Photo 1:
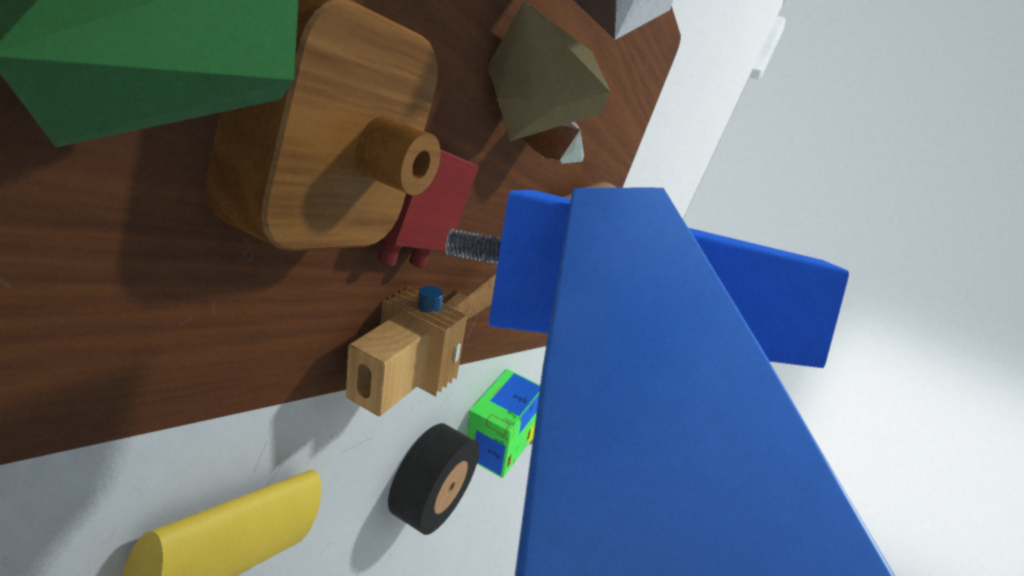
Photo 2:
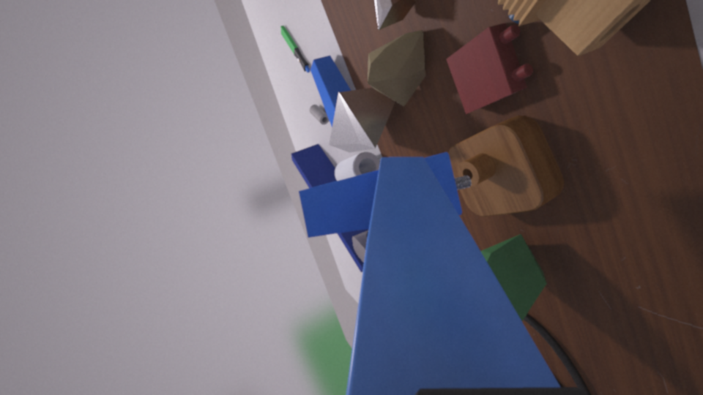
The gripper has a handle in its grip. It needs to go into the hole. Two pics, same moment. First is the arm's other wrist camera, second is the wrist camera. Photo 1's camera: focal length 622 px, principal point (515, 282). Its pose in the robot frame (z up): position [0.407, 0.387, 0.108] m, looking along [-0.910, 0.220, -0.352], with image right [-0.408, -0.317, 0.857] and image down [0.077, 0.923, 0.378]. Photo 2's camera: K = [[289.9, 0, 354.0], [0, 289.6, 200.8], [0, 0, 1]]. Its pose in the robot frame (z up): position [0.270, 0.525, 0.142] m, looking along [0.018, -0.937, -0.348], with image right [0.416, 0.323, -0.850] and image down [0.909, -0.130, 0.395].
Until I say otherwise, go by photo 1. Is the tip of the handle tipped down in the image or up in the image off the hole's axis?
down
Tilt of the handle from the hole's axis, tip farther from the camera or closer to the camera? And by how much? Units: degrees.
closer, 12°
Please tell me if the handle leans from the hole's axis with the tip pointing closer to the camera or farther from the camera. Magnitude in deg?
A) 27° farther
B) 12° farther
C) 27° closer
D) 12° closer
D
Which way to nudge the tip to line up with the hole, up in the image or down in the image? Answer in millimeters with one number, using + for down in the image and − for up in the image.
-13.6
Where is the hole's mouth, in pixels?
(421, 164)
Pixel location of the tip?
(449, 241)
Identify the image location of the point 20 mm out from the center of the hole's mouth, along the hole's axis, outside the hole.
(495, 193)
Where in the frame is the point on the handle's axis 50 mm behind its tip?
(676, 284)
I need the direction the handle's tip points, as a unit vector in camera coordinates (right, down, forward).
[-0.97, -0.19, 0.17]
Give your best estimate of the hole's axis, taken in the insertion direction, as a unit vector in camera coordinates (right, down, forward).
[-0.86, -0.38, 0.35]
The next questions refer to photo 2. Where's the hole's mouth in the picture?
(467, 174)
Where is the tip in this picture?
(468, 181)
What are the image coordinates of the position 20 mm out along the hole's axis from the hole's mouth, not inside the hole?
(439, 188)
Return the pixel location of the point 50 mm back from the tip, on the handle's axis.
(367, 202)
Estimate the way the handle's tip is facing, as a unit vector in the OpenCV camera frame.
[0.96, -0.20, 0.18]
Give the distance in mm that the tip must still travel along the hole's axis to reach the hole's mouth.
13.6 mm
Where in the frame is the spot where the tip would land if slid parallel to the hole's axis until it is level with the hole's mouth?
(487, 171)
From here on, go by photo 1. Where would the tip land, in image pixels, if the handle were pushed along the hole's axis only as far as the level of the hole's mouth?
(401, 220)
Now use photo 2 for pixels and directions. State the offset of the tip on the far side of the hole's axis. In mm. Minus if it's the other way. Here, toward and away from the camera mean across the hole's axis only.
-13.2
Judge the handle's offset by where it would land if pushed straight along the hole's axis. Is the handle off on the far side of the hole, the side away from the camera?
No
